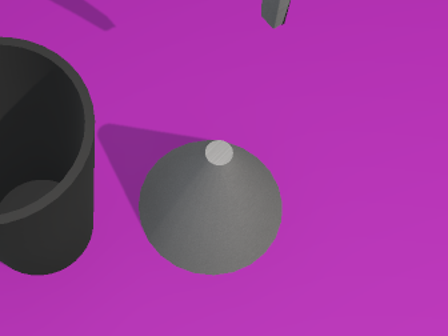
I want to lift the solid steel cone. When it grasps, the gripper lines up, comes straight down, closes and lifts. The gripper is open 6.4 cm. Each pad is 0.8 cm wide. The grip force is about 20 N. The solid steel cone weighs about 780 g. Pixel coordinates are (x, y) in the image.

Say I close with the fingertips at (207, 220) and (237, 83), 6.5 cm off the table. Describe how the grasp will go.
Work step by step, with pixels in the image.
Way in: clear.
Between the pads: nothing. They close 0.3 cm short of it.
Answer: The fingers miss it, and close on air.
